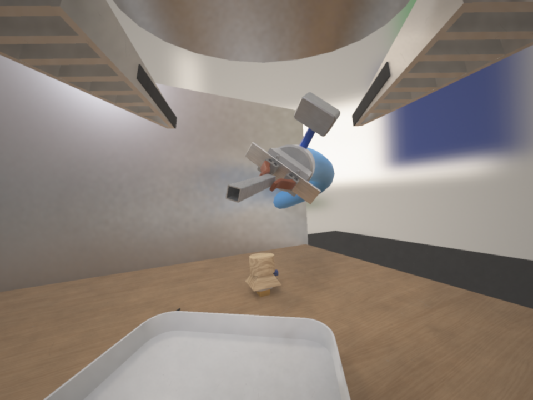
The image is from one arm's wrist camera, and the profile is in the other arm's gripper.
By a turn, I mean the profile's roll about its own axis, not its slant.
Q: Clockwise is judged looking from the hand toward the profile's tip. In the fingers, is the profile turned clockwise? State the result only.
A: Yes

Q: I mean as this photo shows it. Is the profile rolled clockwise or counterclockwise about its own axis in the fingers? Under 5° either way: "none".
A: Counterclockwise

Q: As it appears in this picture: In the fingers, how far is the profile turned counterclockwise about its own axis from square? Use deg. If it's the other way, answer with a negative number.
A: 21
